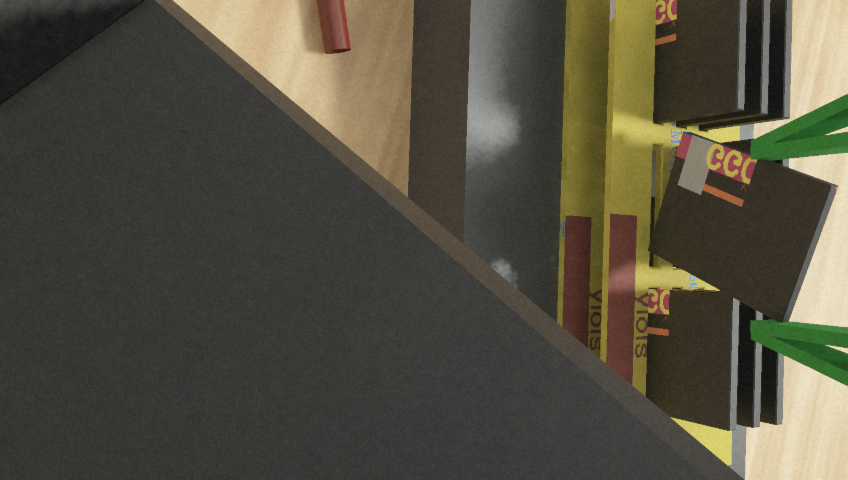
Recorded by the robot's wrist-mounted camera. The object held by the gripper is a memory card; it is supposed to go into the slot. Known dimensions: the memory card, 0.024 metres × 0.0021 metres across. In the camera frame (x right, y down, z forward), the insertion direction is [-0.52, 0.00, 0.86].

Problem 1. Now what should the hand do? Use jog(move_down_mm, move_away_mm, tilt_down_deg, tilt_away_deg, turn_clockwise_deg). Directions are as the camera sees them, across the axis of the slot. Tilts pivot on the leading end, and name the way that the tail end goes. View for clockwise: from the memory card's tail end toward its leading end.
jog(2.5, 1.4, -22, 2, 2)
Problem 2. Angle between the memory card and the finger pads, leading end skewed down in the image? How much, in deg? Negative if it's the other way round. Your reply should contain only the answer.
-22
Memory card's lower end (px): (668, 192)
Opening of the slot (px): (656, 205)
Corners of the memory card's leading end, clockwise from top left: (682, 131), (690, 131), (654, 250), (647, 250)
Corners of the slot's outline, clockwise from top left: (653, 143), (662, 144), (659, 267), (650, 267)
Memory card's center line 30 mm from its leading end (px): (799, 251)
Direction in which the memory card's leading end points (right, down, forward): [-0.47, -0.37, 0.80]
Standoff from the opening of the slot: 4.5 mm
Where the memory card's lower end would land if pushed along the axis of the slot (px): (650, 193)
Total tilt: 22°
